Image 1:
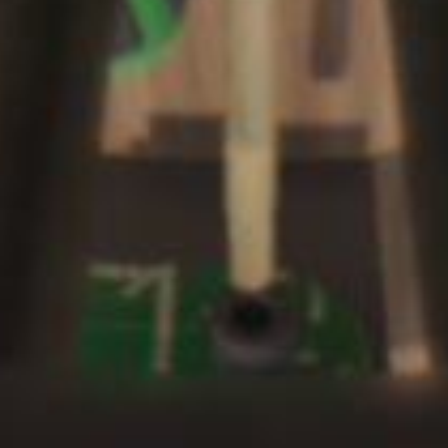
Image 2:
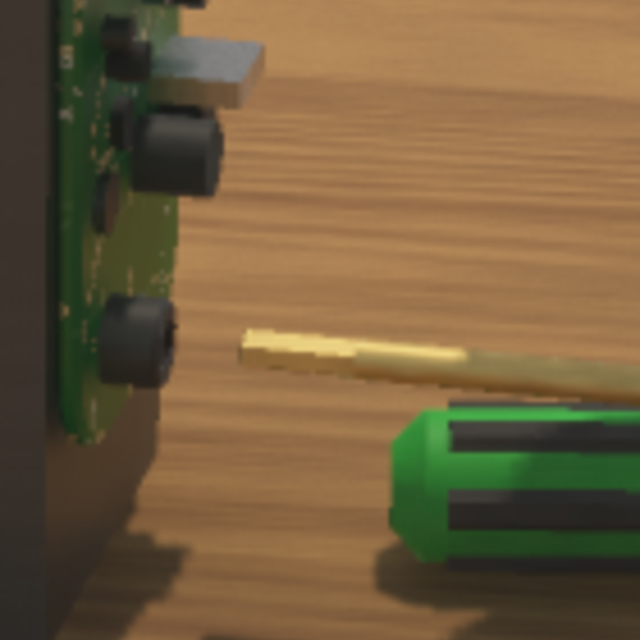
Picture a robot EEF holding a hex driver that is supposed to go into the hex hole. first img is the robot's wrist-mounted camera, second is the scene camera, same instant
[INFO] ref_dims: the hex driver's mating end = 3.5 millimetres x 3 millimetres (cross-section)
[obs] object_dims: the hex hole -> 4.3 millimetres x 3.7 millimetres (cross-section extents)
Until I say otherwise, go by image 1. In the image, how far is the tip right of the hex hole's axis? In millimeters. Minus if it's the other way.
-0.2

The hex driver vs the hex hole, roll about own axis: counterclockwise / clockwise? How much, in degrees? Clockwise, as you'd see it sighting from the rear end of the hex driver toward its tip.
Hard to tell from this view: probably between 6° clockwise and 24° counterclockwise. I'd look again from closer, or from another side.
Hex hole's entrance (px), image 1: [253, 314]
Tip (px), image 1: [251, 275]
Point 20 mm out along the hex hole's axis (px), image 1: [253, 179]
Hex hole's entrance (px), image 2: [167, 344]
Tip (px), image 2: [243, 348]
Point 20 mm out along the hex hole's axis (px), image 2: [395, 366]
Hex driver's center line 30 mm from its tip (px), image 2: [586, 381]
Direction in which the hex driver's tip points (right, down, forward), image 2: [-0.99, -0.09, 0.09]
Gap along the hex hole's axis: 6.7 mm
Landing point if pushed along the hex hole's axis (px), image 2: [168, 341]
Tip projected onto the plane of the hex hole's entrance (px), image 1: [251, 316]
